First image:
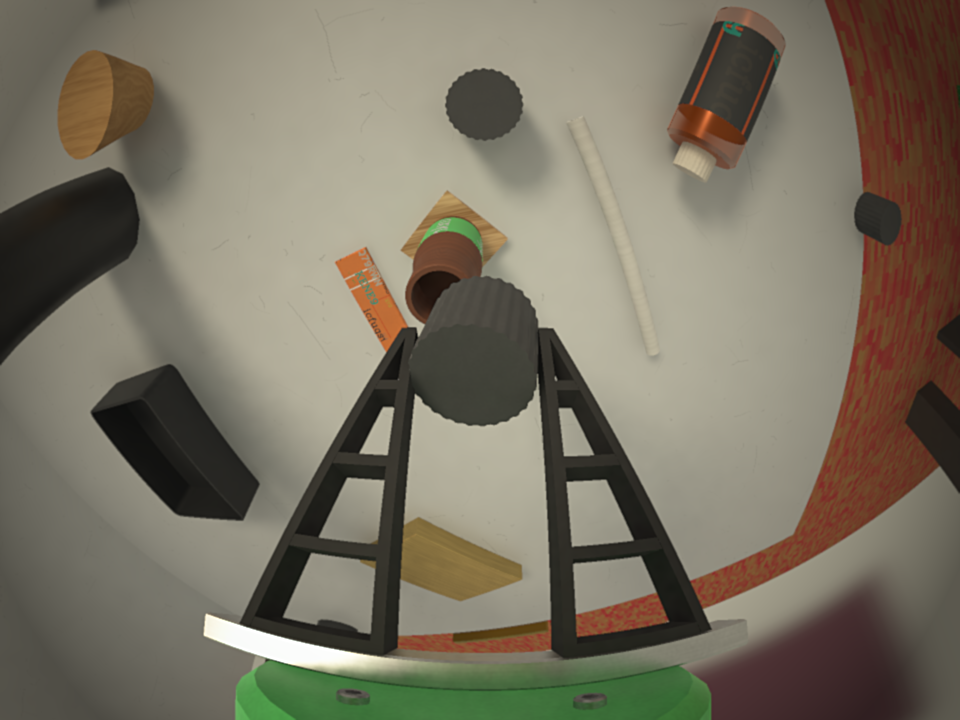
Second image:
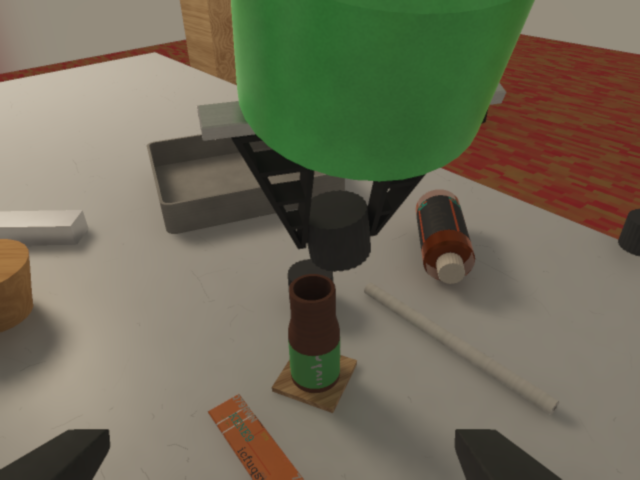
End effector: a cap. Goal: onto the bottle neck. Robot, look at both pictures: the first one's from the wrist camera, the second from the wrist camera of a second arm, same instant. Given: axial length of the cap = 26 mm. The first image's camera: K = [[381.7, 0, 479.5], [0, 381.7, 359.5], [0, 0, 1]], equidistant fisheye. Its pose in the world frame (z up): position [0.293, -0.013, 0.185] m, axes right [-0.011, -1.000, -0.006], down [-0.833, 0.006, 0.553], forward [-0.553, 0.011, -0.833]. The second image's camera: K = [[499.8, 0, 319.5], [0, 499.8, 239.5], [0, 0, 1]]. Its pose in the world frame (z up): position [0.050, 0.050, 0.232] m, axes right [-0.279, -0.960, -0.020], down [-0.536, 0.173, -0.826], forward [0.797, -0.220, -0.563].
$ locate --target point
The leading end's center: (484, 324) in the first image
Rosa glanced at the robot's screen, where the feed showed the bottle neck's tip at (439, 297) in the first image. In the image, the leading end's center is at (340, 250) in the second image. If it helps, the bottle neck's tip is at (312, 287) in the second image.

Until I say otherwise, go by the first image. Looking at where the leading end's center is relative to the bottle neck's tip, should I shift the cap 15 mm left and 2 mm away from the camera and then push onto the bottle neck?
No. Swing the cap's rear end 7 degrees right and 4 degrees towards the camera, pivoting on its leading end. Then make that move, and guide it straight on.
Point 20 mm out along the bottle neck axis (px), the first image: (433, 326)
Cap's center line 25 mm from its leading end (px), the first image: (471, 379)
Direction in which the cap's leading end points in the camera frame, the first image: [0.14, -0.59, 0.80]
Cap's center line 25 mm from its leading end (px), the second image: (334, 209)
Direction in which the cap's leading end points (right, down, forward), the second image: [0.13, 0.77, 0.62]
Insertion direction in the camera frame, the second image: [0.02, 0.83, 0.56]
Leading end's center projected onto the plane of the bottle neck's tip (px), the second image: (340, 281)
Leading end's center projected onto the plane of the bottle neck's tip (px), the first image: (484, 296)

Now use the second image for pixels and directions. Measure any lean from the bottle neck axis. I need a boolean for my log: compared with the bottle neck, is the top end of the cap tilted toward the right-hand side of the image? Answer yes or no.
no
